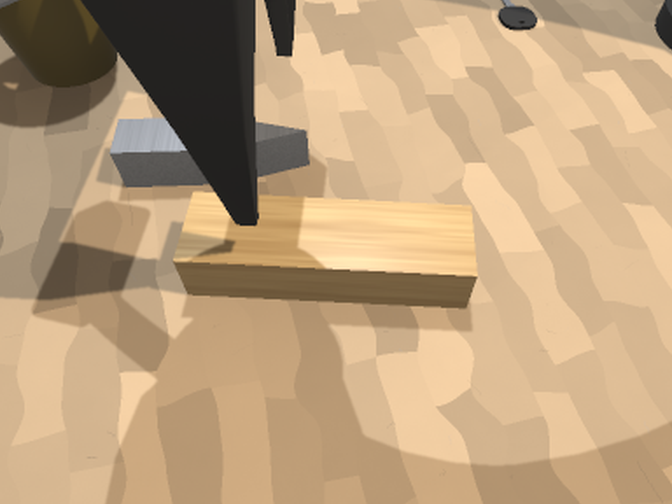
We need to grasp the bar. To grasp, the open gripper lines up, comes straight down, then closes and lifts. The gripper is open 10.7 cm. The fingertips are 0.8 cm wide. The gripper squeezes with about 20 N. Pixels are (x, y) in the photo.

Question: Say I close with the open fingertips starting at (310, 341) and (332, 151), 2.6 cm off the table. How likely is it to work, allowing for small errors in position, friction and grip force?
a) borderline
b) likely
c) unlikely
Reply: a
